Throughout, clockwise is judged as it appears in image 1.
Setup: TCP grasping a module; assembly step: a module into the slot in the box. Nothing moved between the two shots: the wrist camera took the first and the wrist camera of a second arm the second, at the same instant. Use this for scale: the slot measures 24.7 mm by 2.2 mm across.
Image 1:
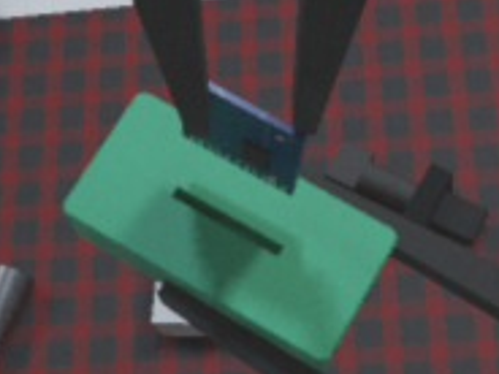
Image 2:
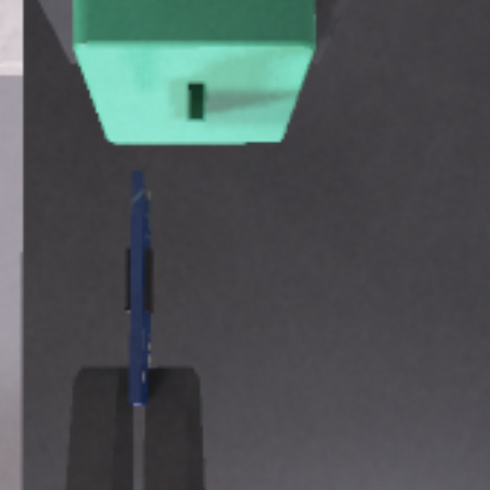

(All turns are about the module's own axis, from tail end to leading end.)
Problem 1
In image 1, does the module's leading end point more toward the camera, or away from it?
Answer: away
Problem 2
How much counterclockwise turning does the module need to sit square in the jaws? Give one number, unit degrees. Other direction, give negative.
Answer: 30
